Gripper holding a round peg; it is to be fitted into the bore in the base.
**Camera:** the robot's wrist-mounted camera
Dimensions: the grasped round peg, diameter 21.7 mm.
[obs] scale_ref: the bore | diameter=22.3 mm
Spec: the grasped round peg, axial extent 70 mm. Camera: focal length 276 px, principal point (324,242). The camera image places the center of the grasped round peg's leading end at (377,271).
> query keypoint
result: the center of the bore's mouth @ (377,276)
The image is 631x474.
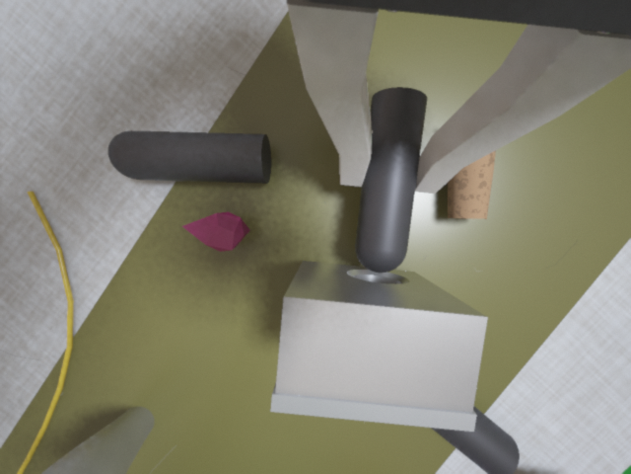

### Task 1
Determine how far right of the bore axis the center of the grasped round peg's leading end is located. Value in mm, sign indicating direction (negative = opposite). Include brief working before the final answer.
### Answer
Tip at (377,271), bore at (377,276)
Gap along the axis ≈ 1.8 mm
Pushed straight in, it lands at (377,276)
Its miss has a component of 0.3 px left
Scale that way ≈ 2.4 px/mm
Offset = 0.3 / 2.4 = 0.1 mm
Answer: -0.1

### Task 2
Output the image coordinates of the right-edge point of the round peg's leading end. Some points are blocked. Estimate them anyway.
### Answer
(382,272)

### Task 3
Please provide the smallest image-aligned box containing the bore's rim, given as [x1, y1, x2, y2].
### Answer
[351, 270, 404, 282]

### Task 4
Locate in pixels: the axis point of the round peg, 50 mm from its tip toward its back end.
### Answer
(392,151)

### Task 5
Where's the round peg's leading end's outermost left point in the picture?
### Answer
(372,271)

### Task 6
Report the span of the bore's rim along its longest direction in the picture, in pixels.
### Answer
54 px

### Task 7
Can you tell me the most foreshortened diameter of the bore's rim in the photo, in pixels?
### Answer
10 px

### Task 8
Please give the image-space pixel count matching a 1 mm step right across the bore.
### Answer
2.4

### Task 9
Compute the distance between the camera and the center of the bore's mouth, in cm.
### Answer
12.1 cm

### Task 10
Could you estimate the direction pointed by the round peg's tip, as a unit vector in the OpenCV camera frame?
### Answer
[-0.10, 0.99, 0.10]

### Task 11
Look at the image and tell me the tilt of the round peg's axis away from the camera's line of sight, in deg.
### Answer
80°

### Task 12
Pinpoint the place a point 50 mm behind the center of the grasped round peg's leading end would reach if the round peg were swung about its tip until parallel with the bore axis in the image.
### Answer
(392,151)

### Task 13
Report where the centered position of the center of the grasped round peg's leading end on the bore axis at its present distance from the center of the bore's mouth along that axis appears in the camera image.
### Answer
(378,271)

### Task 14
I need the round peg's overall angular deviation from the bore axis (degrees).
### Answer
0°
